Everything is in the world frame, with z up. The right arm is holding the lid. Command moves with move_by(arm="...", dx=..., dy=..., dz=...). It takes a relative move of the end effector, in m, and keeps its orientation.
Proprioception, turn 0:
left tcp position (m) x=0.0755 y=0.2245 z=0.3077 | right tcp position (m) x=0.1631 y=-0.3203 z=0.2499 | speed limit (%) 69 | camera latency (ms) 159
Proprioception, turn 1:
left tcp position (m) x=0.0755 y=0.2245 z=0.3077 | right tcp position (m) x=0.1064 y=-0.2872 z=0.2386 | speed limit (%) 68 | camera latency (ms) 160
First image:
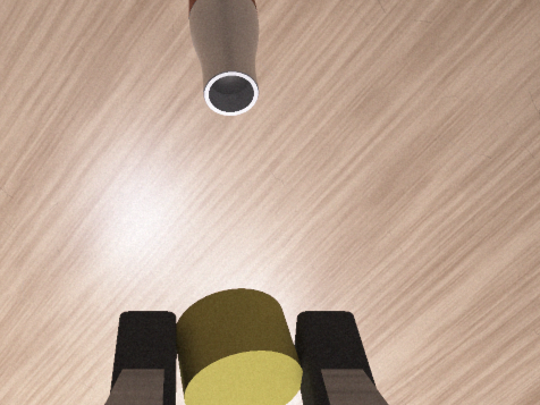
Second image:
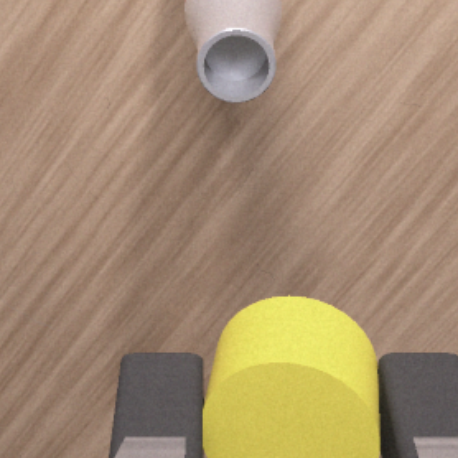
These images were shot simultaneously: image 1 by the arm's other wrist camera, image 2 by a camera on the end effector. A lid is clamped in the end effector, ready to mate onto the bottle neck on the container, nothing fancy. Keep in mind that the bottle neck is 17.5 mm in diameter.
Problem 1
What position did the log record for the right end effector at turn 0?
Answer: x=0.1631 y=-0.3203 z=0.2499

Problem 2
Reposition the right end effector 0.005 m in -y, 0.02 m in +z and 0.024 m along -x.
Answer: move_by(arm="right", dx=-0.0240, dy=-0.0050, dz=0.0200)

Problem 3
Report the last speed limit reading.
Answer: 68%
